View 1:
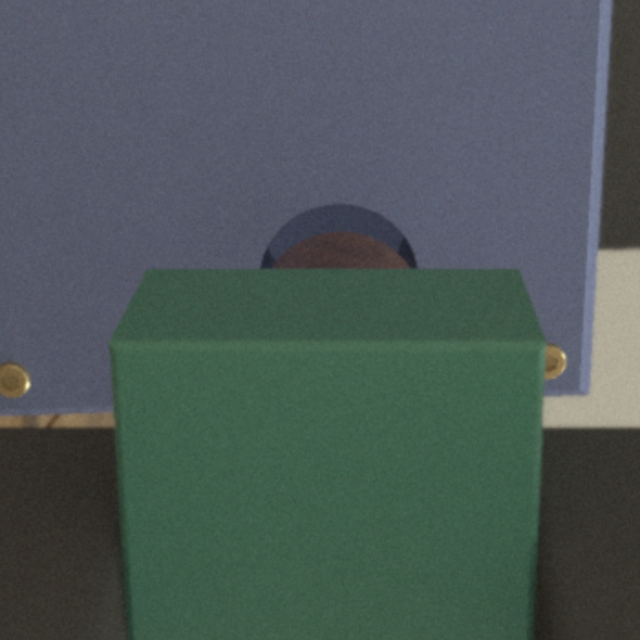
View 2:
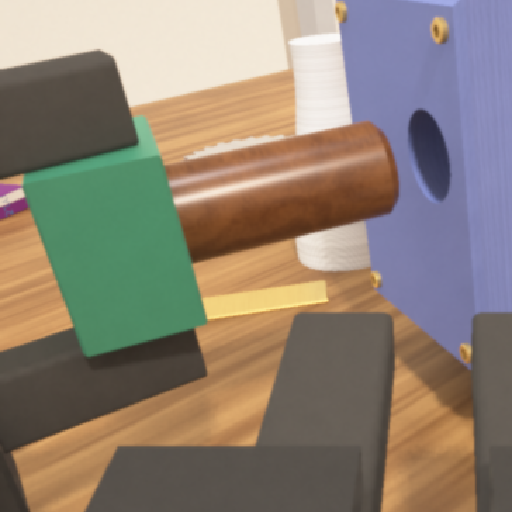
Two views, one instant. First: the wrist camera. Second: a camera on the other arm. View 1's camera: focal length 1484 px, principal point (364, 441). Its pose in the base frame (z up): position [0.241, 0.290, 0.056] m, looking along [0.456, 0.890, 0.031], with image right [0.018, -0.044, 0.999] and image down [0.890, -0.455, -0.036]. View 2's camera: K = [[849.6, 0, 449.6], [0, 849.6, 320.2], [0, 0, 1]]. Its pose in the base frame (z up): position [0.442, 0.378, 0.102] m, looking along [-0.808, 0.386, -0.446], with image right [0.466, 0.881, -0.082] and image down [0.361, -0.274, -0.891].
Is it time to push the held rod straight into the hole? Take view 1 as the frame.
No. Tilt the held rod's back end 2° to the right and 6° away from the viewer, pivoting on its tip. Then slide it straight in.
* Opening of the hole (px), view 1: (339, 280)
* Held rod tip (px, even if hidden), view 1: (341, 308)
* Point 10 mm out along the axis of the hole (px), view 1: (341, 314)
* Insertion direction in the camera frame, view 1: [-0.04, -0.45, 0.89]
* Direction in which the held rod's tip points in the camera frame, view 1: [0.00, -0.36, 0.93]
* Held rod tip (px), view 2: (386, 165)
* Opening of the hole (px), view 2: (428, 156)
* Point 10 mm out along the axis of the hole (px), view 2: (379, 167)
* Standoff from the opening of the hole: 9 mm
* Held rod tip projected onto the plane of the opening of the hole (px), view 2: (427, 156)
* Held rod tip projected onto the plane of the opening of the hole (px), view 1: (338, 279)
